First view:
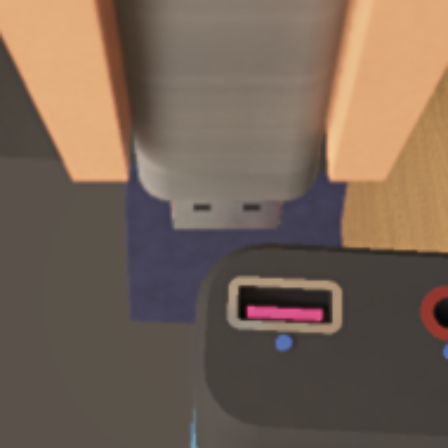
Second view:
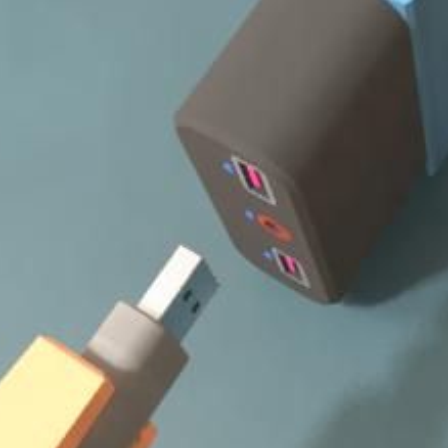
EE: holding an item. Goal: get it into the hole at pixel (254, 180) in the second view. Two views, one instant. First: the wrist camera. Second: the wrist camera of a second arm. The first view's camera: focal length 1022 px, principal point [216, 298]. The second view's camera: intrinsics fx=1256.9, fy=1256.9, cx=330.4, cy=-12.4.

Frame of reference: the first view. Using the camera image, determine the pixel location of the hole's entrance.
[284, 304]
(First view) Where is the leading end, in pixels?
[226, 211]
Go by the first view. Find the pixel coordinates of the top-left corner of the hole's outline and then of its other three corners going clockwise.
[238, 284], [332, 289], [332, 325], [236, 320]
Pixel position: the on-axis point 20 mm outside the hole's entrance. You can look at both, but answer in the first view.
[297, 241]
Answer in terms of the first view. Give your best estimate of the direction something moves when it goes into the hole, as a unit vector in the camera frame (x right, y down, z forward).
[-0.01, 0.36, 0.93]
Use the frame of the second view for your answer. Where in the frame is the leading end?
[201, 264]
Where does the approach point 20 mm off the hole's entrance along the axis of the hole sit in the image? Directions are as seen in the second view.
[186, 278]
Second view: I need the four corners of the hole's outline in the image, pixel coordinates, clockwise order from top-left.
[236, 159], [259, 172], [271, 201], [249, 188]
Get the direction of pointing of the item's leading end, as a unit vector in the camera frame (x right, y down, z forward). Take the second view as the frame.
[0.54, -0.74, 0.41]
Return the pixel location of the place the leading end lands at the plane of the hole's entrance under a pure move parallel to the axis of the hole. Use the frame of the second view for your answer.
[265, 171]
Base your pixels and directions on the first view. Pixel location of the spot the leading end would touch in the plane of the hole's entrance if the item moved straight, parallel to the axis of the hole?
[223, 273]
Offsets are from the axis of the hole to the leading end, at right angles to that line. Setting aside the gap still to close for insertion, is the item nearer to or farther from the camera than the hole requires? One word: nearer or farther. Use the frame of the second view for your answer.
nearer
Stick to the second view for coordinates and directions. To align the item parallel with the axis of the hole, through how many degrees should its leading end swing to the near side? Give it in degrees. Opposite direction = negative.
0
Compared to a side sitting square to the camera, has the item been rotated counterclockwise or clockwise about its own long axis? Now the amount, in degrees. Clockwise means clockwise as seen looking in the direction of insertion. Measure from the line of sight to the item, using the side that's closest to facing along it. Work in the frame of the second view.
25° counterclockwise
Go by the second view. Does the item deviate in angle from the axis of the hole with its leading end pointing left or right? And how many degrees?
0°
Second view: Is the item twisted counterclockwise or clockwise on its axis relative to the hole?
counterclockwise
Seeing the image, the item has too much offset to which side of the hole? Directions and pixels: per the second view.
The right
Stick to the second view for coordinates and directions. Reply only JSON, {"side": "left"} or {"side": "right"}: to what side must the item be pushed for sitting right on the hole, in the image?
{"side": "left"}
